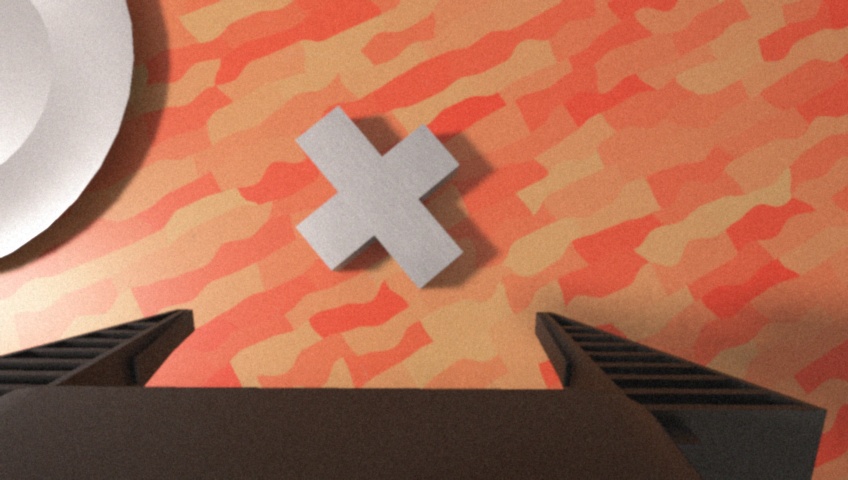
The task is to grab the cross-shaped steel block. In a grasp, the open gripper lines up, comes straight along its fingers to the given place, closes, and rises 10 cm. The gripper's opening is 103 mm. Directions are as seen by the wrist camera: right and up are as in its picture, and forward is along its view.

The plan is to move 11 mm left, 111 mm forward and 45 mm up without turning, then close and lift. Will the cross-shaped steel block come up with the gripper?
Yes

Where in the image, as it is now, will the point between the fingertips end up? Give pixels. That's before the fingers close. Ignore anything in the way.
[369, 200]

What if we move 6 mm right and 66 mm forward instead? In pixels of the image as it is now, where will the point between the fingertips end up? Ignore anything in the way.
[395, 297]

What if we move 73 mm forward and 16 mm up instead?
[384, 259]

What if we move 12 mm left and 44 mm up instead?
[325, 176]

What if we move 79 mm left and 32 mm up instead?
[105, 215]

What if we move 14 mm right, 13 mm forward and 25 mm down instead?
[411, 392]

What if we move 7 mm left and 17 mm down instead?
[343, 377]

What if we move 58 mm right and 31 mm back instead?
[590, 341]

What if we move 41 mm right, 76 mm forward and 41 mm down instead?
[475, 383]
